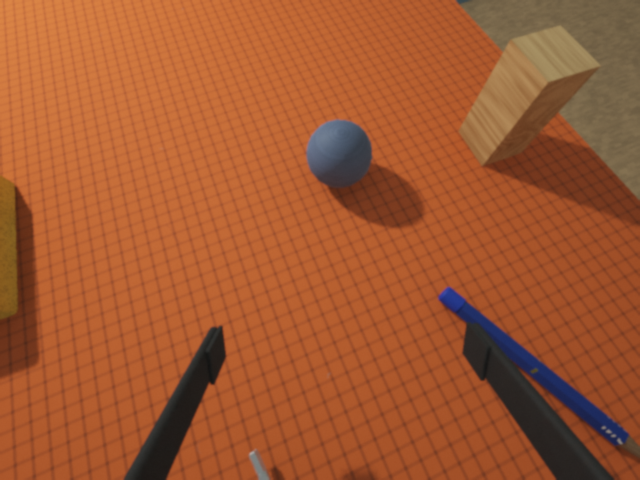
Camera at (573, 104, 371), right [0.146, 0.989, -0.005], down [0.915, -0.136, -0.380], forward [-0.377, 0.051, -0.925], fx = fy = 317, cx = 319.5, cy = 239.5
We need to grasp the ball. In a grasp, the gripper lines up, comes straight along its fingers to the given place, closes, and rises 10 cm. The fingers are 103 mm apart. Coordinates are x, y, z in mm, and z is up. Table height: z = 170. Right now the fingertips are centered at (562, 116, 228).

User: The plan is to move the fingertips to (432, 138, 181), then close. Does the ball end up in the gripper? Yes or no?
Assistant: Yes

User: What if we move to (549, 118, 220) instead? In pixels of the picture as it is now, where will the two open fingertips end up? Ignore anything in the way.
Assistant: (233, 312) and (451, 309)
